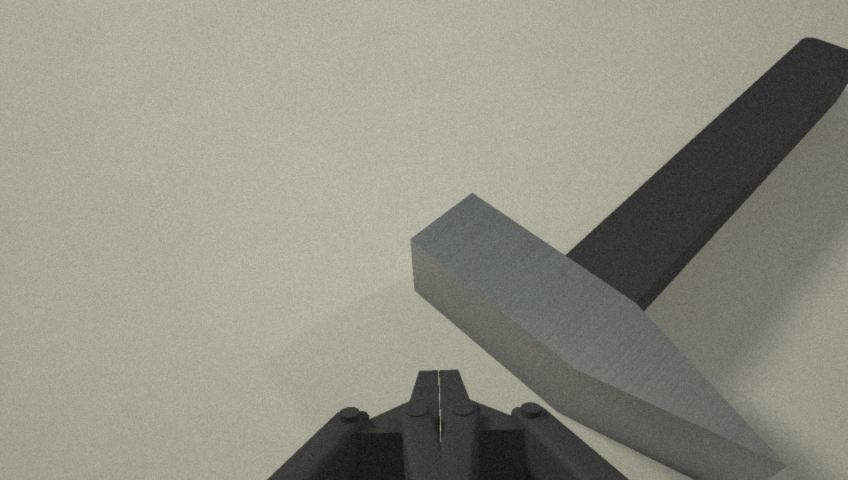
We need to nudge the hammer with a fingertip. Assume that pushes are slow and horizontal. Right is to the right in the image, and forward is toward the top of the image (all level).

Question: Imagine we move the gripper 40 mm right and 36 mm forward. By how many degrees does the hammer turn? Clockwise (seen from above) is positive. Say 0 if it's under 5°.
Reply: 0

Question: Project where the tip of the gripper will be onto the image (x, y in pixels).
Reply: (566, 296)

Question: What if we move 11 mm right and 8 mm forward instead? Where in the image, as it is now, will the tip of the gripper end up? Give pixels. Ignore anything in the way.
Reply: (478, 379)

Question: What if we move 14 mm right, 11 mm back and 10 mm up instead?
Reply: (495, 433)
